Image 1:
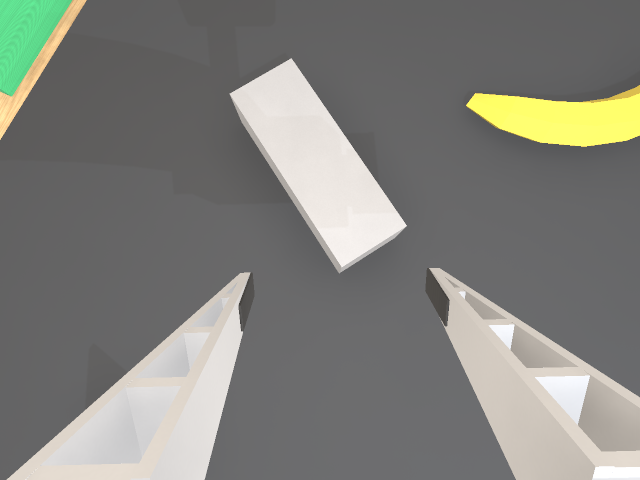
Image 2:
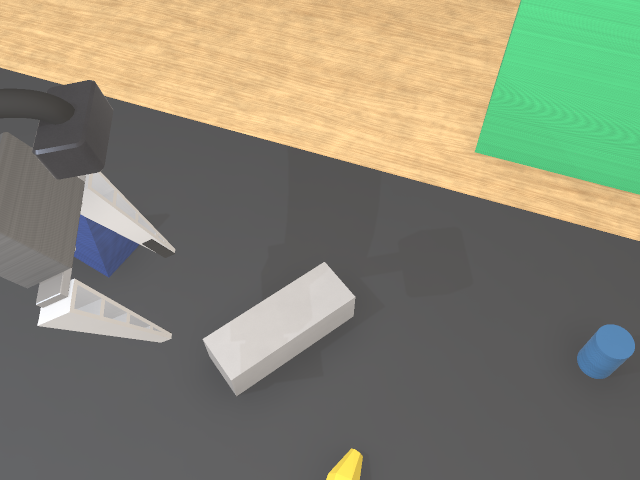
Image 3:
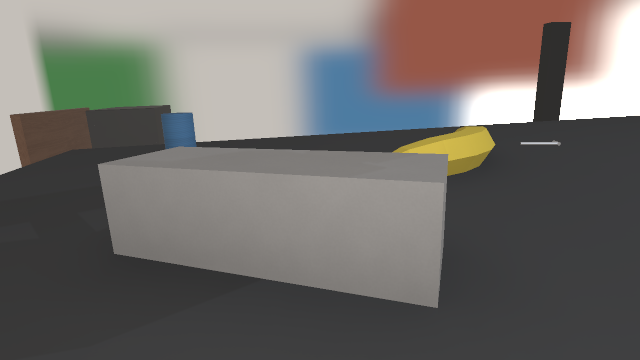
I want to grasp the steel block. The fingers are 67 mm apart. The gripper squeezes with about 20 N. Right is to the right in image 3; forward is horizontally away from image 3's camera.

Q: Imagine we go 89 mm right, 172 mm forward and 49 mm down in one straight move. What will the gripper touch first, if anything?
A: Nothing
